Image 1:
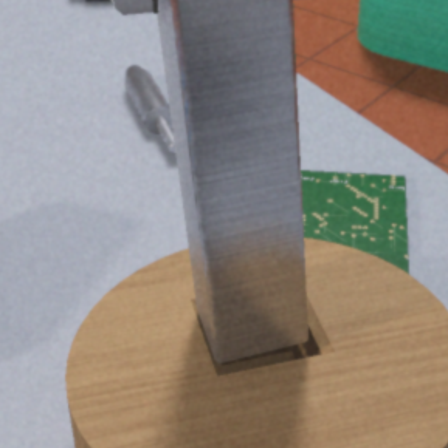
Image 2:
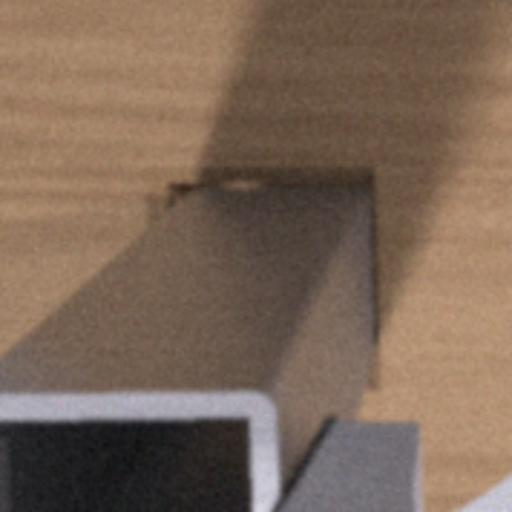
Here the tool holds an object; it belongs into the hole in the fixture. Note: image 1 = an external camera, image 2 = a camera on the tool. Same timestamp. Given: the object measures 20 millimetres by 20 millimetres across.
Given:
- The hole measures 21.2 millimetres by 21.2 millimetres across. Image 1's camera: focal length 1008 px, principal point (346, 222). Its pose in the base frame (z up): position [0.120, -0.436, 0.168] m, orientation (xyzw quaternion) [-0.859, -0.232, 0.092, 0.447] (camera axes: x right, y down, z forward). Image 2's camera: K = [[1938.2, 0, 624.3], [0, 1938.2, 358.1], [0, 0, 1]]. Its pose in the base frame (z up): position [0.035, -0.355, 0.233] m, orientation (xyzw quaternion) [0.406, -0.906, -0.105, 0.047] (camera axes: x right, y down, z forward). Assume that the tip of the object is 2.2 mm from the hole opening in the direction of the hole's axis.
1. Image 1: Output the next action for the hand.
Swing the object's back end 4 deg right, pivoting on its tip. Move the object 2.0 mm right and 1.1 mm away from the camera. Then push it straight in.
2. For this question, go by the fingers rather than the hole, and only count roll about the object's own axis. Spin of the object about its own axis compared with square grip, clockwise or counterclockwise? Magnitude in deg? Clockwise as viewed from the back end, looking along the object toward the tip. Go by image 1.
0 deg
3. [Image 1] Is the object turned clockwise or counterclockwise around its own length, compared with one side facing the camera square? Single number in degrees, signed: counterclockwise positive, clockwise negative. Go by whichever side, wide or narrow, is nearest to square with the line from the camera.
11
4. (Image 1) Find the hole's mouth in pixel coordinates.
(260, 324)
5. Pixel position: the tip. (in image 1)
(251, 320)
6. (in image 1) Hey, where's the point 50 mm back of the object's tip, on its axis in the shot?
(232, 120)
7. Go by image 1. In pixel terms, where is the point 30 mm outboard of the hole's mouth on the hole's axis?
(260, 211)
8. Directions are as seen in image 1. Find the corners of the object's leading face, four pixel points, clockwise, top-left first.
(195, 302), (283, 281), (310, 340), (216, 364)
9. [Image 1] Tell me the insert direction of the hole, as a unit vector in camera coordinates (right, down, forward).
[-0.05, 0.81, 0.58]
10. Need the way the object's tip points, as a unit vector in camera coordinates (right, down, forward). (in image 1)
[0.01, 0.79, 0.61]
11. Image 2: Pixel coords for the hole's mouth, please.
(264, 280)
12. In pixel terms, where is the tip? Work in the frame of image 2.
(280, 279)
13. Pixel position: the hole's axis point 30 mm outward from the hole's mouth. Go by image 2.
(207, 340)
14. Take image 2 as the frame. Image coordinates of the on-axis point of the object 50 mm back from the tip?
(216, 385)
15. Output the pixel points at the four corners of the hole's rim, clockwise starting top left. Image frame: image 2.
(163, 185), (356, 185), (362, 374), (173, 374)
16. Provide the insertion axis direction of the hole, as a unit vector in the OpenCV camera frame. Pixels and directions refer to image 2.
[0.00, -0.23, 0.97]
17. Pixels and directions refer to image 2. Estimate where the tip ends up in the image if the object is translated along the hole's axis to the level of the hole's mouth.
(283, 275)
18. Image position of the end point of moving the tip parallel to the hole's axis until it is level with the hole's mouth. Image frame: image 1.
(251, 328)
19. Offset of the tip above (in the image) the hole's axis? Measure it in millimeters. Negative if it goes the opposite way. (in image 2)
0.6
